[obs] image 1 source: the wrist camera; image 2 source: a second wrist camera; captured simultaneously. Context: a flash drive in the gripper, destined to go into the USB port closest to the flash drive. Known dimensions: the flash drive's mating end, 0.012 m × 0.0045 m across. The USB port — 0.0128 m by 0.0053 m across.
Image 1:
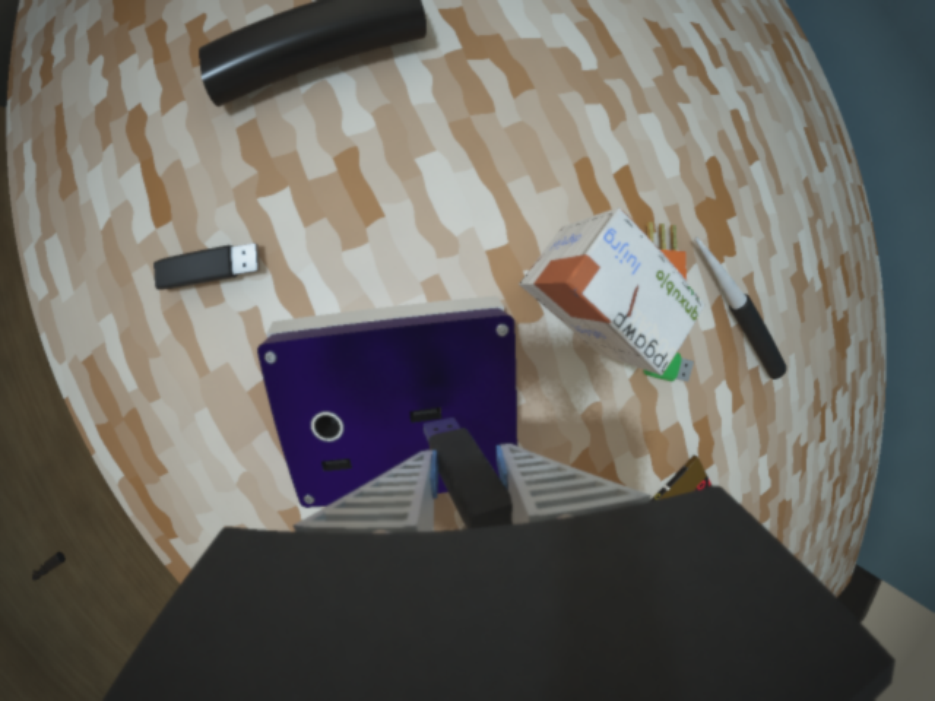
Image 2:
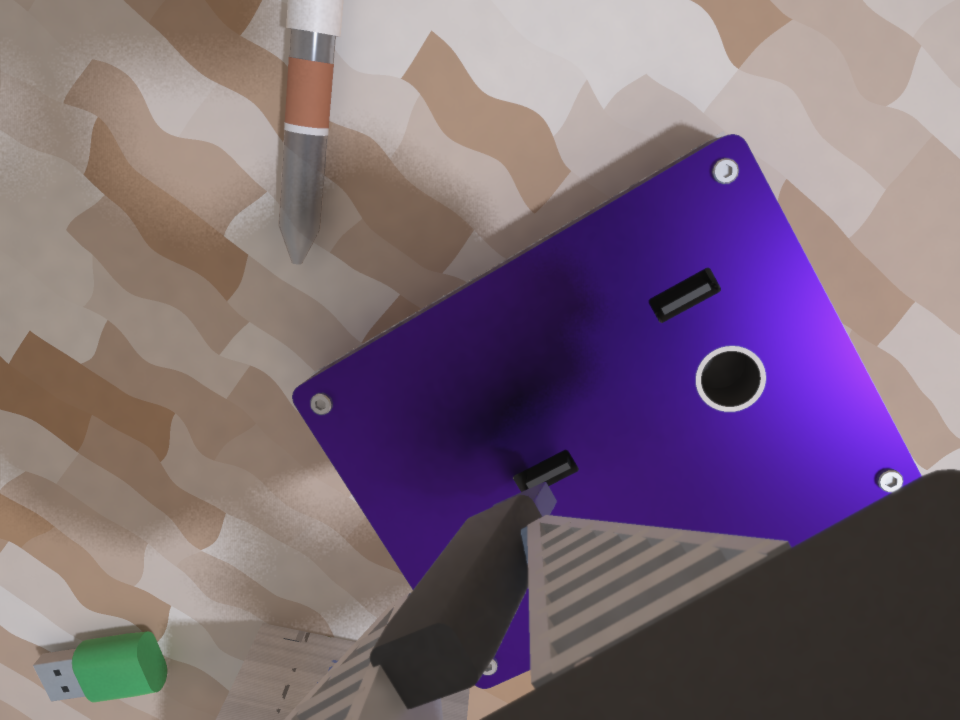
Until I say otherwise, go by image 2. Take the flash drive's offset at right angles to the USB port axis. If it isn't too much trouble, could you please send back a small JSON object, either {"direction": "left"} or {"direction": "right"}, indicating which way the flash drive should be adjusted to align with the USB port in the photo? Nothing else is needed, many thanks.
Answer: {"direction": "right"}

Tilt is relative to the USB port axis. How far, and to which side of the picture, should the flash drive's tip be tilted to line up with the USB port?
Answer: 10° to the left

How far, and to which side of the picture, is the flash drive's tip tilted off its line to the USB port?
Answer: 10° to the right

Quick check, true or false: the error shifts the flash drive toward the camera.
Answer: False
